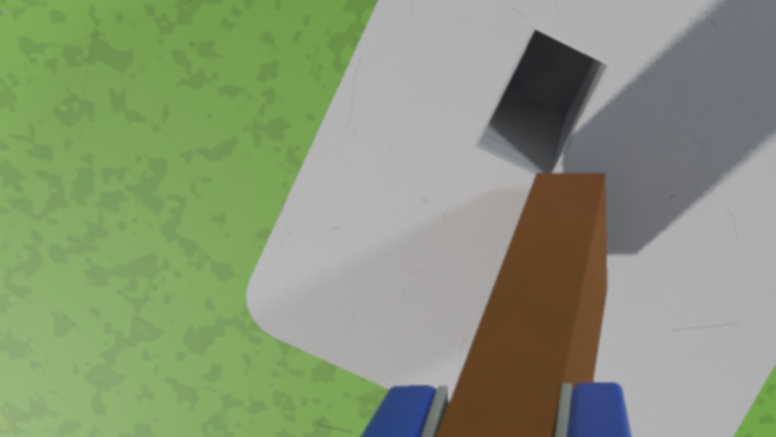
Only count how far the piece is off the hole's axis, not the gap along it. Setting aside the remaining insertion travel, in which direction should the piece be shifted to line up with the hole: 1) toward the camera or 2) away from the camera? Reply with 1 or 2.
1
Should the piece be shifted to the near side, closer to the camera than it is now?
Yes
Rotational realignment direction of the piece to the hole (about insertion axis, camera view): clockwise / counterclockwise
clockwise
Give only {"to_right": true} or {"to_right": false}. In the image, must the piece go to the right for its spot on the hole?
{"to_right": false}
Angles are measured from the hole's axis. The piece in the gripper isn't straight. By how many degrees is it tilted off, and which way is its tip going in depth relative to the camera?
2°, tip away from the camera
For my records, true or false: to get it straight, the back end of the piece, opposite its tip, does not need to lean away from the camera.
False
